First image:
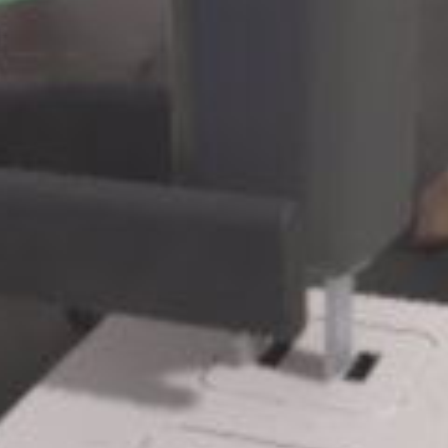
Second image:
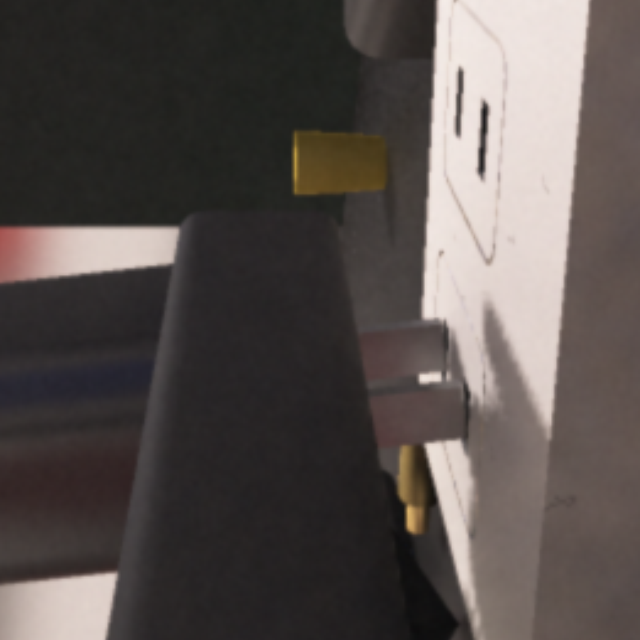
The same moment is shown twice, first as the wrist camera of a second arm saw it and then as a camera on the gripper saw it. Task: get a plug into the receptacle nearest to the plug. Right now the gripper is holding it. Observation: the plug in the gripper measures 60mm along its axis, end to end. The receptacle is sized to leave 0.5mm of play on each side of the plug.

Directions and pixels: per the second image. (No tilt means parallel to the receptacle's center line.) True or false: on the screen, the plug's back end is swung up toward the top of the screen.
False

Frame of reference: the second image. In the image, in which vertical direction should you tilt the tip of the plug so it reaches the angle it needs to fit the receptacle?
Down

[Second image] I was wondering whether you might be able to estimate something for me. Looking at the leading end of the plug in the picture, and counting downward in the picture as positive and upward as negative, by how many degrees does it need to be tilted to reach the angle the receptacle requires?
+6°

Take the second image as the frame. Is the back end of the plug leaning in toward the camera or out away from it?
away

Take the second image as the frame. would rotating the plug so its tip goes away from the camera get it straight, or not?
yes

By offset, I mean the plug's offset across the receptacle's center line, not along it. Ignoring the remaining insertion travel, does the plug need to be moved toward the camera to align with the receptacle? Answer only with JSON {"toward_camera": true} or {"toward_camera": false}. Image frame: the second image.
{"toward_camera": false}

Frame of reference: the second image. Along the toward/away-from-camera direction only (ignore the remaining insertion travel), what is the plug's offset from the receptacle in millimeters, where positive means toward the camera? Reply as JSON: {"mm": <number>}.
{"mm": 3.4}

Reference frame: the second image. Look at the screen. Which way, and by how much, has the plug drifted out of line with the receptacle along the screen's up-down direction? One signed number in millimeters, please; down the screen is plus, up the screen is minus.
-1.0 mm

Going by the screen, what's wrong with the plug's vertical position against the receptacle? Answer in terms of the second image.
It's high
